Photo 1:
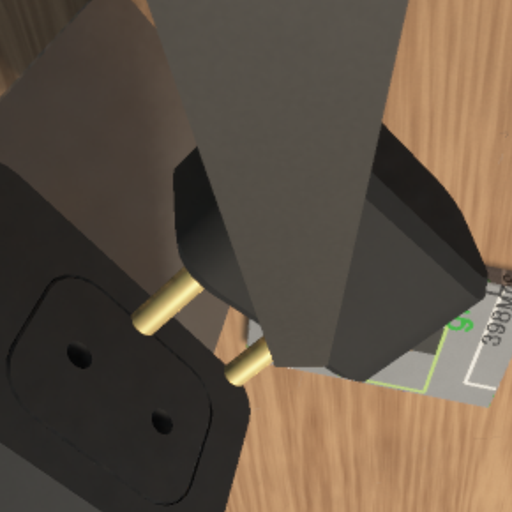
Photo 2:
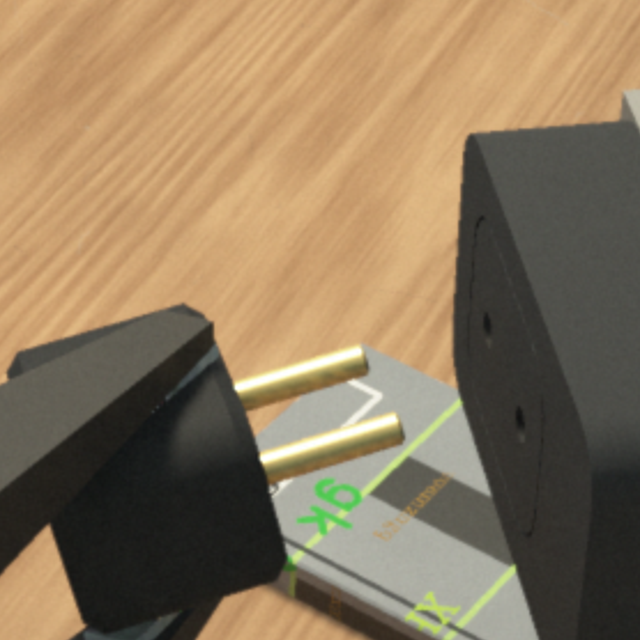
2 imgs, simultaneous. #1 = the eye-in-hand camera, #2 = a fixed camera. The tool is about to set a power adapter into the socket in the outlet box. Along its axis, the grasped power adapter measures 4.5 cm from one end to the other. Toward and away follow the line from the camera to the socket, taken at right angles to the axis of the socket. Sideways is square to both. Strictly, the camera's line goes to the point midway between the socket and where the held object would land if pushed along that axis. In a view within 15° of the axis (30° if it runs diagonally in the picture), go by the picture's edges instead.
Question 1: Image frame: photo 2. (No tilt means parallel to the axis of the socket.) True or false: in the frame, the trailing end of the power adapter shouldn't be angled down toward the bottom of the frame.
True
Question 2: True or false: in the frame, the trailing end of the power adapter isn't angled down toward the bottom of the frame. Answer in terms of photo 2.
False
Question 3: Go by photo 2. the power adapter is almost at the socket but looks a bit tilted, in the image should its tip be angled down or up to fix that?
its tip should be angled down.
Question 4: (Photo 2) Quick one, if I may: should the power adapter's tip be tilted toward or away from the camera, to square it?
Away
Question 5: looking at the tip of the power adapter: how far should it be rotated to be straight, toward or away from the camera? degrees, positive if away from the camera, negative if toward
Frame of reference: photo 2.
+3°
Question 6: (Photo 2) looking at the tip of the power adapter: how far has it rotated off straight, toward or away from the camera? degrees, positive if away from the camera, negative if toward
-3°
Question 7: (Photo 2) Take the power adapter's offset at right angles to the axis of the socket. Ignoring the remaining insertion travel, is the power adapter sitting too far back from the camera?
Yes.
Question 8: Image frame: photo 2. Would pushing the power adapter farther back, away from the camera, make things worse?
Yes
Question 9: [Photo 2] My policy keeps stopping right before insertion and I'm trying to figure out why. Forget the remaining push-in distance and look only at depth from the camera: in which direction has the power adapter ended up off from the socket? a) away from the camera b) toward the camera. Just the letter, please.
a
